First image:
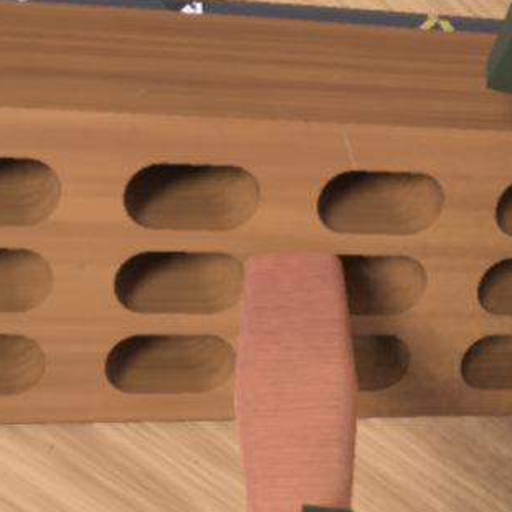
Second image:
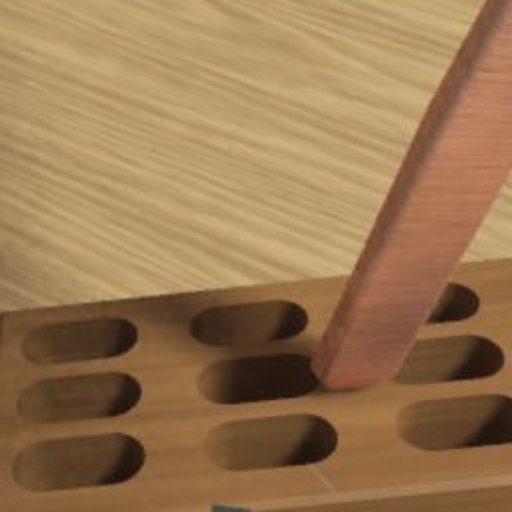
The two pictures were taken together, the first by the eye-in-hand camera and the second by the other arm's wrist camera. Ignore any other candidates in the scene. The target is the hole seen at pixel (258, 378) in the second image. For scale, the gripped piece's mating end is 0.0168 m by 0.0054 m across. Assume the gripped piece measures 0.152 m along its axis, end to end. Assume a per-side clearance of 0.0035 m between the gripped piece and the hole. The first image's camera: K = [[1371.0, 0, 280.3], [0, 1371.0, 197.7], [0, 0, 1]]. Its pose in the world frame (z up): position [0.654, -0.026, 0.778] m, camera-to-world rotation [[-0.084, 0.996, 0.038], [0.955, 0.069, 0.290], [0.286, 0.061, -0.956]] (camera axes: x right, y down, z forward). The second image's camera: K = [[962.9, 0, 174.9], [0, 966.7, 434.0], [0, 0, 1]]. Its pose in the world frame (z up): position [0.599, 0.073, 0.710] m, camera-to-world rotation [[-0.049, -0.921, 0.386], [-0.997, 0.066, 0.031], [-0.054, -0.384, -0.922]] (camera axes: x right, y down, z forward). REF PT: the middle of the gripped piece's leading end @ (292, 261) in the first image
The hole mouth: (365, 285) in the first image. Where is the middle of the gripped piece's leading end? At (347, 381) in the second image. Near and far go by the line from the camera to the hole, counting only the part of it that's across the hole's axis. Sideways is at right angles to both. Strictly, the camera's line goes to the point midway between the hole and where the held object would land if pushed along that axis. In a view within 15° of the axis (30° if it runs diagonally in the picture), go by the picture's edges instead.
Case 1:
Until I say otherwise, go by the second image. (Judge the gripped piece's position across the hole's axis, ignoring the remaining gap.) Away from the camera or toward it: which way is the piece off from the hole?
toward
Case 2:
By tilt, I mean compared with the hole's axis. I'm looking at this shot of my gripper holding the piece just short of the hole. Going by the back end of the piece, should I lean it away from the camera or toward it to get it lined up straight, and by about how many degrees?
Away from the camera, 4°
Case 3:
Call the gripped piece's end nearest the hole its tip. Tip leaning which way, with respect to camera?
Away from the camera.
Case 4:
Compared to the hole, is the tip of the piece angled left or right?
Left.
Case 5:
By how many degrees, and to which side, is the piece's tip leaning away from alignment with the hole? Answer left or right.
16 degrees, left
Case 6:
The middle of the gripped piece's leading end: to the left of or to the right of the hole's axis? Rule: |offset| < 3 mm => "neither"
right
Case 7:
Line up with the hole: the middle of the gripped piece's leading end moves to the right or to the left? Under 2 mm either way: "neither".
left
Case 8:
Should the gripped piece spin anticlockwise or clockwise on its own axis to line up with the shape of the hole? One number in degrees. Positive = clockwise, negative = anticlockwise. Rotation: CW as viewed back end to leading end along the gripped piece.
9
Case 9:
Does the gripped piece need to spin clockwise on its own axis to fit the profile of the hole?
yes
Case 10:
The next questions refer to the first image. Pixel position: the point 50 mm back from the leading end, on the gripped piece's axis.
(295, 379)
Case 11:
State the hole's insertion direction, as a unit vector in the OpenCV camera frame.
[-0.25, -0.41, 0.88]
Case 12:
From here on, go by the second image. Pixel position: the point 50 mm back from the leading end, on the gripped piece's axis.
(464, 151)
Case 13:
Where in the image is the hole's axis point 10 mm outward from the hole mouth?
(257, 337)
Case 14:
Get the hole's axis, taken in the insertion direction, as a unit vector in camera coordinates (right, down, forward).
[0.08, 0.69, 0.72]
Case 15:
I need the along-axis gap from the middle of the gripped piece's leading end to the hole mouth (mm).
2.6 mm
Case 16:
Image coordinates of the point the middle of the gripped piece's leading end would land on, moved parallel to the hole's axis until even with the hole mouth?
(346, 391)
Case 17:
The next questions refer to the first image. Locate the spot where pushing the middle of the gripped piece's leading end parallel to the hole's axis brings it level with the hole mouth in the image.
(289, 254)
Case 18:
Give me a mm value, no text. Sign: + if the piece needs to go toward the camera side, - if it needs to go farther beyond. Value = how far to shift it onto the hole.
-13.9
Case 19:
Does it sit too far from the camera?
No.
